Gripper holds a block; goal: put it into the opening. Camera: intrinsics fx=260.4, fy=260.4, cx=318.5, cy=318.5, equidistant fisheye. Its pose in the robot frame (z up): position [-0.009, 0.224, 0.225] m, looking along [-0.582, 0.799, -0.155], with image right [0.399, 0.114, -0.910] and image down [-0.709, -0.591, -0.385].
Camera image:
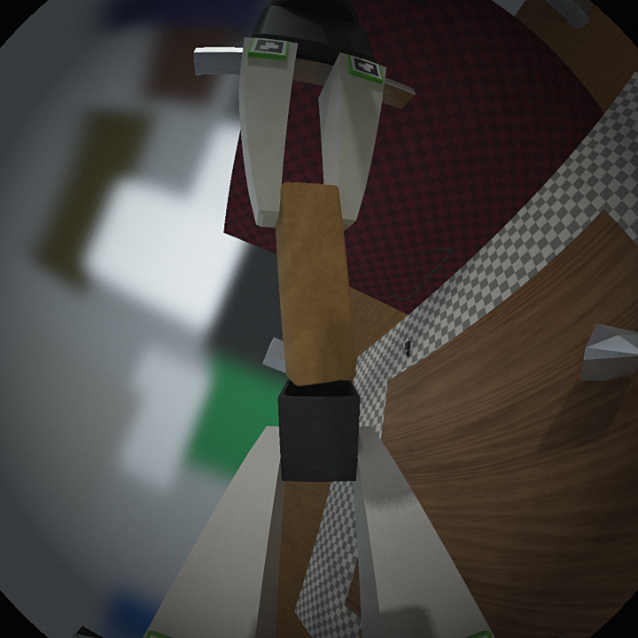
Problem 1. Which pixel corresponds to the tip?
(319, 376)
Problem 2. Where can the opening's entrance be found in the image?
(318, 387)
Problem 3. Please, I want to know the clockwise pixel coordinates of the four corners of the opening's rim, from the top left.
(290, 380), (347, 380), (355, 396), (282, 396)
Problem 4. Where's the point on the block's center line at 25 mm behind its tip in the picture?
(313, 305)
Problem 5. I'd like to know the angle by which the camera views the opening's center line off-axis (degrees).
76
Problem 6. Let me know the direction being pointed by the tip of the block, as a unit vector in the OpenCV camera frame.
[0.08, 1.00, -0.01]
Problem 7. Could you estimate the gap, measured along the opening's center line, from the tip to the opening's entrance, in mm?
3.5
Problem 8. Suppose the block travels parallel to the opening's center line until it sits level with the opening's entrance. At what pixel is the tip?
(319, 386)
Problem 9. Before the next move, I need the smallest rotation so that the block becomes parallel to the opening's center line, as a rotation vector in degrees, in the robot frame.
[-3, 4, 0]
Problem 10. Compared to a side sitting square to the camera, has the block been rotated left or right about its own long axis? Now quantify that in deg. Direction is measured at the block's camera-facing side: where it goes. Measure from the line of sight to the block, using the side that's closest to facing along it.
16° right
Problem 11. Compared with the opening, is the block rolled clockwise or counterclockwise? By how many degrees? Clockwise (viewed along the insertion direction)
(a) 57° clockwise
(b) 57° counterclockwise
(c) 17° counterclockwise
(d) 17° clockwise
c
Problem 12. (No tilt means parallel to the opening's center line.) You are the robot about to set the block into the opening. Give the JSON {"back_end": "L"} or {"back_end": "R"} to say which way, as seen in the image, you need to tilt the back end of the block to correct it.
{"back_end": "R"}
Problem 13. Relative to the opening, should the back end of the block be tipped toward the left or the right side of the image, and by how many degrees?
Toward the right side, 5 degrees
